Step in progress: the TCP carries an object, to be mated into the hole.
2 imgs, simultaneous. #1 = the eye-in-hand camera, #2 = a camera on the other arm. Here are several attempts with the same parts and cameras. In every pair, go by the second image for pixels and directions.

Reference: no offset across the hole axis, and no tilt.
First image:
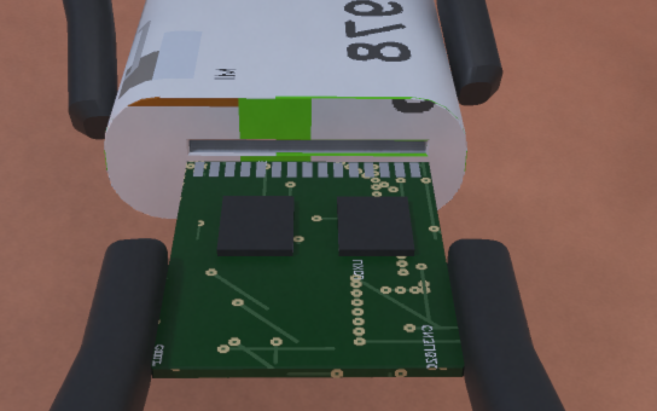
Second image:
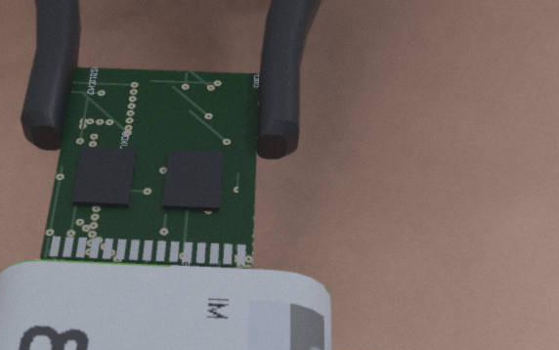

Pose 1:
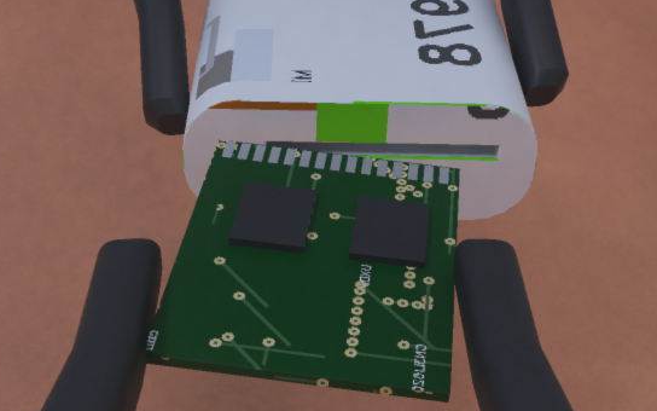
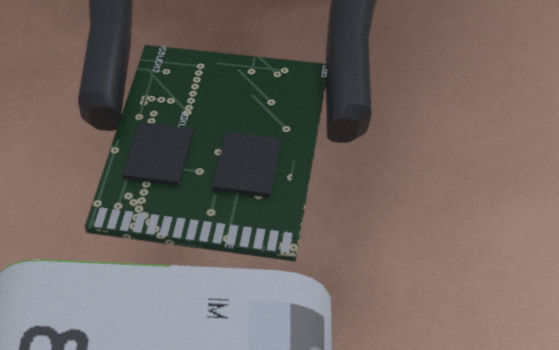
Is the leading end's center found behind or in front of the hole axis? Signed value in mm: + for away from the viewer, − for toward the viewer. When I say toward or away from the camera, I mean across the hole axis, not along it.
-3.7

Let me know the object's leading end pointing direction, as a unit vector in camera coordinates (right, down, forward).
[-0.20, 0.83, -0.53]

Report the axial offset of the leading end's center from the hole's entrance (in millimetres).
6.7
